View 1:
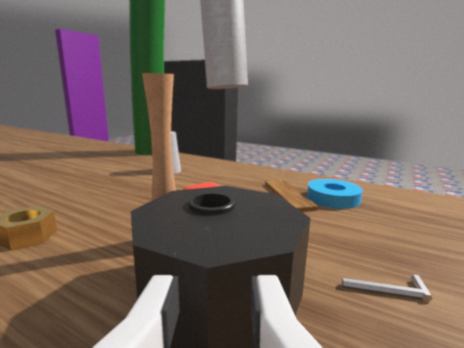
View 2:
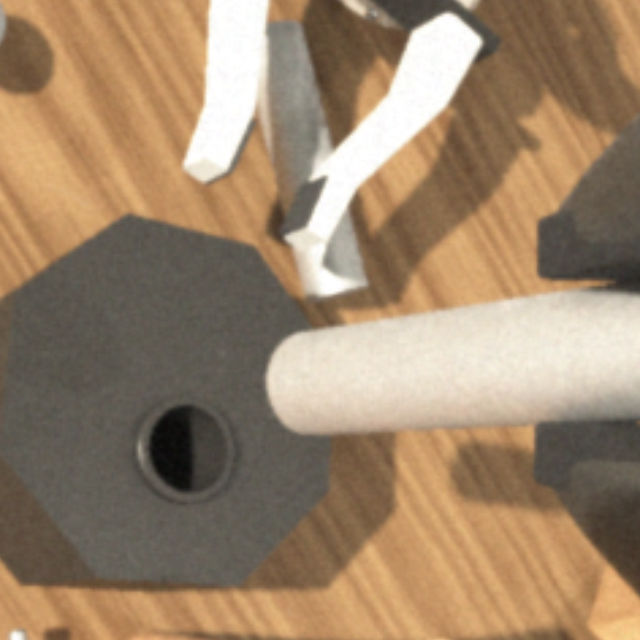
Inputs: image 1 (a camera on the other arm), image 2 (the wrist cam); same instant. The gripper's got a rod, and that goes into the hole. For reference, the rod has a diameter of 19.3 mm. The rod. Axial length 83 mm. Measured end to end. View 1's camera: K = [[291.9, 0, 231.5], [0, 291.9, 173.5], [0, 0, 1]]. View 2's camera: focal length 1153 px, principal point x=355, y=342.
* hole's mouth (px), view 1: x=211, y=200
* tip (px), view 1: x=227, y=86
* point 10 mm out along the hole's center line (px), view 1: x=211, y=182
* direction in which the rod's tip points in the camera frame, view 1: [0.07, 0.98, 0.21]
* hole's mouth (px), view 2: x=188, y=448
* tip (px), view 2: x=309, y=383
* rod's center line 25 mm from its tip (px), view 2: x=398, y=374
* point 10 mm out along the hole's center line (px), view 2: x=210, y=443
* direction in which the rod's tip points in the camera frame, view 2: [-0.63, 0.09, 0.77]
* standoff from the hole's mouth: 58.7 mm
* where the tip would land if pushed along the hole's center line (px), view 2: x=163, y=428
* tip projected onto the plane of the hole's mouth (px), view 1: x=225, y=201
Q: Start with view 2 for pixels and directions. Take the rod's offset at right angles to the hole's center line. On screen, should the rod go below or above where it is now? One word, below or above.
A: below
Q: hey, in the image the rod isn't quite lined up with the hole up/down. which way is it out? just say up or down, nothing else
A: up
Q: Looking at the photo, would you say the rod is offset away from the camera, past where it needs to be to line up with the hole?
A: No
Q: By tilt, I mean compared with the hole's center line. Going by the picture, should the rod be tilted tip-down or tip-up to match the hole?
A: tip-down
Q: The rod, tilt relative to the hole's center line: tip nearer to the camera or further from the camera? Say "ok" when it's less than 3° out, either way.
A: ok
